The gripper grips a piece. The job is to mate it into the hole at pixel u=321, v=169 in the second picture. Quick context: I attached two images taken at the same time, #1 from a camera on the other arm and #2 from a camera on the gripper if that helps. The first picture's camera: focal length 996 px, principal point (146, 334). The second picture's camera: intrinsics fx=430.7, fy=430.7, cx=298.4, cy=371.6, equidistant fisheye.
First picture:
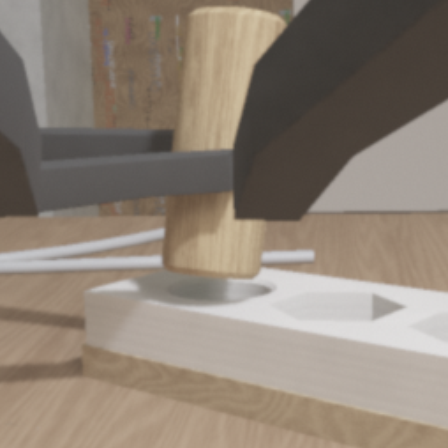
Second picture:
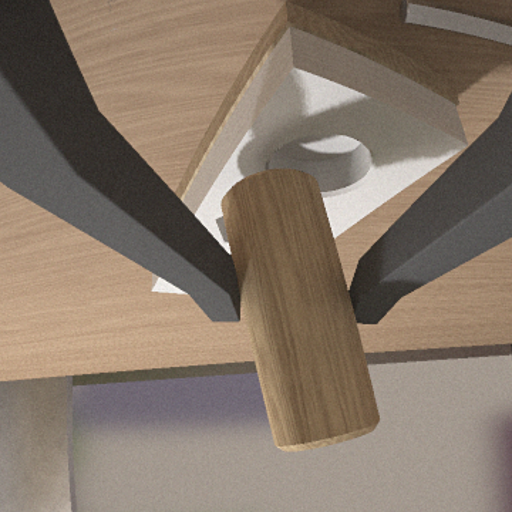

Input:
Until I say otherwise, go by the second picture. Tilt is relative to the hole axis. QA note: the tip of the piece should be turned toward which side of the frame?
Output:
Right

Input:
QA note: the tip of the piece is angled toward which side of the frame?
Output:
Left

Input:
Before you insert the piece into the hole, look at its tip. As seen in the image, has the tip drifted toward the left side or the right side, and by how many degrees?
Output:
The left side, 9.7 degrees

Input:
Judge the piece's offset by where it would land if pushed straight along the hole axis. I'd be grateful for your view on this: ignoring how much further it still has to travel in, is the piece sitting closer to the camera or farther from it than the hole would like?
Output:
closer

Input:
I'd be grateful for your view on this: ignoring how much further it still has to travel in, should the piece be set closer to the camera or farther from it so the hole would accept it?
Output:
farther

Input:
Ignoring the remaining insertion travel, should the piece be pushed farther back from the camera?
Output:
Yes.

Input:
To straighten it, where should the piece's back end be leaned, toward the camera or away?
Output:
It should be leaned toward the camera.

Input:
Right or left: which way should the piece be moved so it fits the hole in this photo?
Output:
right

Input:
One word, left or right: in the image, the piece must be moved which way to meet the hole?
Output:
right
